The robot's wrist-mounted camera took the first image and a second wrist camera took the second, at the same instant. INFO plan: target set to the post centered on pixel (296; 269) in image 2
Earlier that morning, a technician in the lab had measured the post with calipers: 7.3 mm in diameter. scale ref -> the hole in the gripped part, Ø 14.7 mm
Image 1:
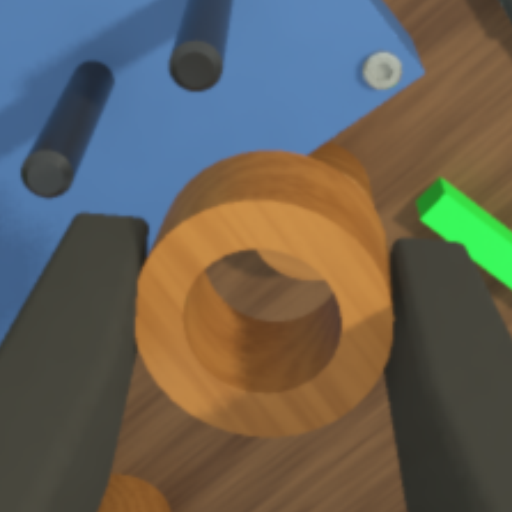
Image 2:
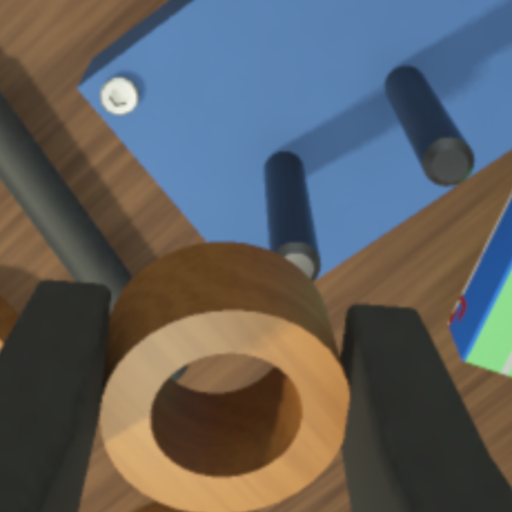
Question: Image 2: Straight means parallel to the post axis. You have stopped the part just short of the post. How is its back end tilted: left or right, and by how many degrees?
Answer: Right, 4°

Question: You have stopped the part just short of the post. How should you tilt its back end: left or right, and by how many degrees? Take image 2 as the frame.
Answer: Left, 4°

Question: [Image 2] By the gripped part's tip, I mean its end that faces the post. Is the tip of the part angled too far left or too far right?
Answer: Too far left

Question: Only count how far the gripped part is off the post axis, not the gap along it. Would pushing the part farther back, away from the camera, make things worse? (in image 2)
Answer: No

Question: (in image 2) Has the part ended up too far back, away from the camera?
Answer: No

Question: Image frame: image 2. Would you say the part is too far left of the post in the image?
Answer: Yes

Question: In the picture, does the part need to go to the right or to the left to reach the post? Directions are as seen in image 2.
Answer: It needs to go to the right.

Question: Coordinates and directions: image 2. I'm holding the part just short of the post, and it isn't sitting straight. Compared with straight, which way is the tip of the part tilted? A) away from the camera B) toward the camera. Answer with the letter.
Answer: B
